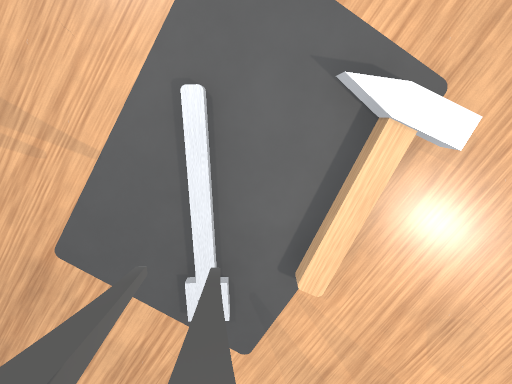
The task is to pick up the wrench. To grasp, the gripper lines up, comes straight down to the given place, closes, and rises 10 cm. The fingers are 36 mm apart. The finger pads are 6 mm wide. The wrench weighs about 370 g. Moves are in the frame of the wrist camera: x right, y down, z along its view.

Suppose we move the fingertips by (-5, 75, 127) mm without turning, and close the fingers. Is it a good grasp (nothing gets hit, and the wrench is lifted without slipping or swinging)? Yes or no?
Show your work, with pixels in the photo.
Open fingertips: (189, 312) and (225, 313)
Their height above the table: 4 mm
Way in: a finger hits the wrench at (225, 314).
Answer: No

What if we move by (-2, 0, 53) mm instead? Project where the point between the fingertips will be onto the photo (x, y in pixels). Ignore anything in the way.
(195, 252)

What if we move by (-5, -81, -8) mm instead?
(165, 122)

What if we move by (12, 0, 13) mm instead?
(204, 265)

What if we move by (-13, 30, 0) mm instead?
(155, 324)

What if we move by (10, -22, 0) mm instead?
(196, 230)

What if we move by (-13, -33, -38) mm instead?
(126, 218)

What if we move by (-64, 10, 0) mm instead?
(63, 288)

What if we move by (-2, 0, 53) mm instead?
(195, 251)
